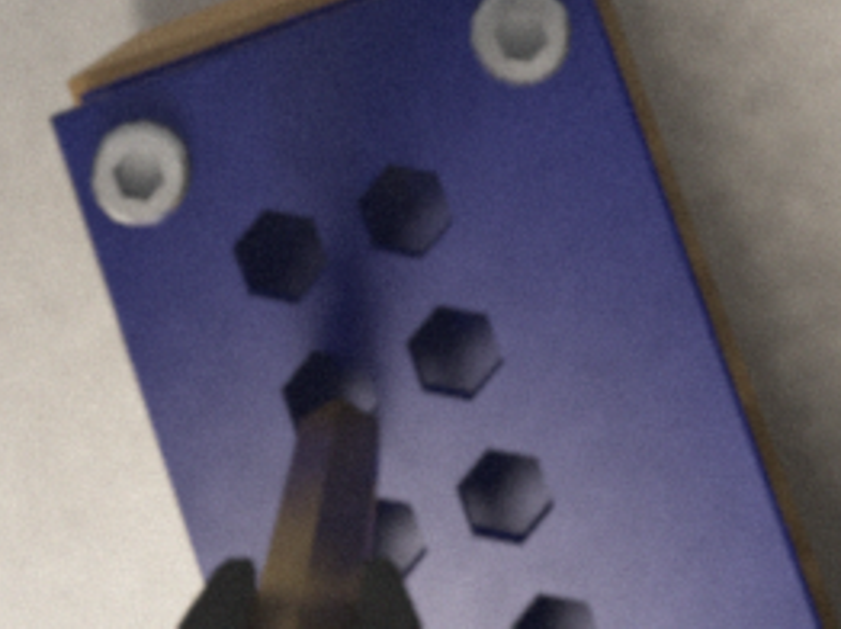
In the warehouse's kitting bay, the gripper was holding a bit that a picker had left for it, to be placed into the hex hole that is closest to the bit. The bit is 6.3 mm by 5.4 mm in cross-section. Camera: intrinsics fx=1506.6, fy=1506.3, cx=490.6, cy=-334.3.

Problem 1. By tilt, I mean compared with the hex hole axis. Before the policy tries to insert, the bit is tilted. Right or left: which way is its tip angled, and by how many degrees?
Left, 2 degrees
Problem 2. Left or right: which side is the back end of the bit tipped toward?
Right
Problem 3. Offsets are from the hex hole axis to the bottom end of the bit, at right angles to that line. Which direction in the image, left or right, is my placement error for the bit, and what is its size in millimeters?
Right, 1.6 mm
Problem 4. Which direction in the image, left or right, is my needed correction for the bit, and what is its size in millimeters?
Left, 1.6 mm
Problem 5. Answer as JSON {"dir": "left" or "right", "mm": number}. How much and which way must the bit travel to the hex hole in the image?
{"dir": "left", "mm": 1.6}
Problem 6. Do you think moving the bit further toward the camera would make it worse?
No
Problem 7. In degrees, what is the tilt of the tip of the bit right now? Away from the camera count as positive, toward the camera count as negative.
+2°
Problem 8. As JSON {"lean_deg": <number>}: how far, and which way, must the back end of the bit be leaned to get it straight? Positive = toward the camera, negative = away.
{"lean_deg": -2}
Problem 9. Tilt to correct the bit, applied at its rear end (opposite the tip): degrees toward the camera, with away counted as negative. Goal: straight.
-2°
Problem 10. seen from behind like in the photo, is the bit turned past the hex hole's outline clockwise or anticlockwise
clockwise
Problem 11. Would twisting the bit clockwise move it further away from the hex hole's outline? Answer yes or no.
Yes
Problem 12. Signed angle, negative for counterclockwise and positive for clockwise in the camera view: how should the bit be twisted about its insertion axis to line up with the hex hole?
-20°
